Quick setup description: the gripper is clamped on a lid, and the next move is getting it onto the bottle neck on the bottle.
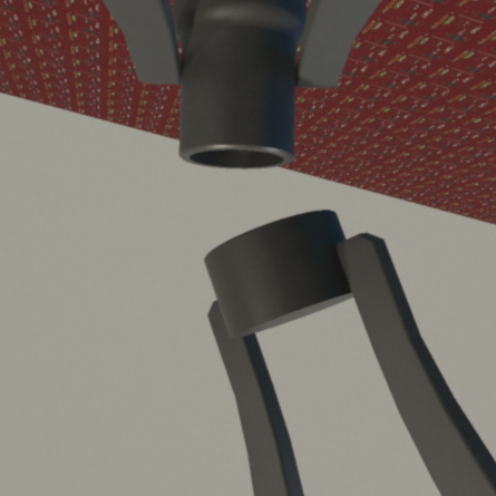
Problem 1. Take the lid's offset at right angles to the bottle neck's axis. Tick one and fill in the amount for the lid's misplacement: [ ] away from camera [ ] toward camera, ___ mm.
Away from camera, 3.9 mm
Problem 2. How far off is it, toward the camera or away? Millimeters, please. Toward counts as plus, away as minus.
-3.9 mm
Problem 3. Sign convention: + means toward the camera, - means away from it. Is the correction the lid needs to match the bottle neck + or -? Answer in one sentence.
The correction is +.
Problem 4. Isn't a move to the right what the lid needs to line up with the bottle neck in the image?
No
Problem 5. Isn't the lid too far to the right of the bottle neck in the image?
Yes
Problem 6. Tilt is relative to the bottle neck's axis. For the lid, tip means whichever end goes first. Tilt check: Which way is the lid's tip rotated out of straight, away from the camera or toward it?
The tip is rotated 7° away from the camera.
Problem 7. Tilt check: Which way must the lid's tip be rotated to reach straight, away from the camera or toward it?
The tip must be rotated 7° toward the camera.
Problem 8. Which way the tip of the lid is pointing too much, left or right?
It points too much to the left.
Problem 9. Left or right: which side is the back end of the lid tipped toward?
Right
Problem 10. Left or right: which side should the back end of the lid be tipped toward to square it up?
Left
